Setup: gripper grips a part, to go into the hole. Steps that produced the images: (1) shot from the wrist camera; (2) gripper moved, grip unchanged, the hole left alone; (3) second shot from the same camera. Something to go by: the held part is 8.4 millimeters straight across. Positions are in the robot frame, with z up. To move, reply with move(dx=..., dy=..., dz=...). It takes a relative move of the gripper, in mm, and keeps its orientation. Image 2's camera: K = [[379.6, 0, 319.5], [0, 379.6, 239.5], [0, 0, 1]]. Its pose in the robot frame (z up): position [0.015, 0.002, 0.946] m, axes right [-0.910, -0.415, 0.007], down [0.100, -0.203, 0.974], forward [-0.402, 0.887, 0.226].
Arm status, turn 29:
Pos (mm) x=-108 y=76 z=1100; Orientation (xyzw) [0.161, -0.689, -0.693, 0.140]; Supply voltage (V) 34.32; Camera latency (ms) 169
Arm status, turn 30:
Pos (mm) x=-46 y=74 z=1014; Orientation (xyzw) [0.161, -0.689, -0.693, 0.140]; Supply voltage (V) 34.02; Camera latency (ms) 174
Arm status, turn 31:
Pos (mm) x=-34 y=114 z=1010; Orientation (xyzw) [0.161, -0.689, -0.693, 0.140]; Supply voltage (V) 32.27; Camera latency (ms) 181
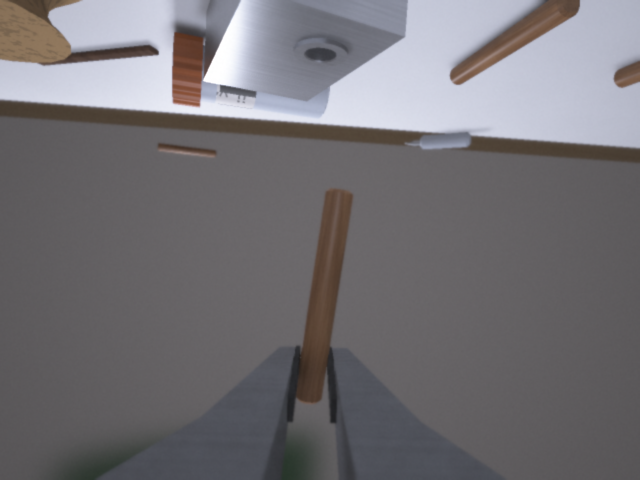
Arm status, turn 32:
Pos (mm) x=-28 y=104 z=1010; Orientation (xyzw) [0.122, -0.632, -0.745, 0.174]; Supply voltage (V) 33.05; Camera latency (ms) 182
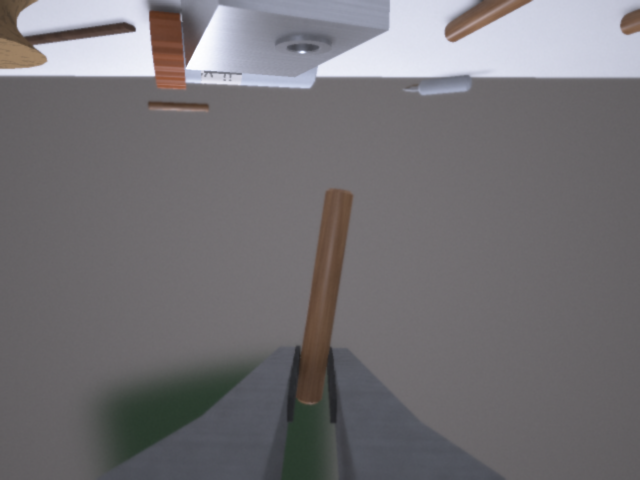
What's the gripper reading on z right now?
1010

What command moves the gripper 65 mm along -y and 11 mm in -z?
move(dx=0, dy=-65, dz=-11)

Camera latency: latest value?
182 ms

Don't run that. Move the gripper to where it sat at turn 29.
move(dx=-80, dy=-28, dz=90)
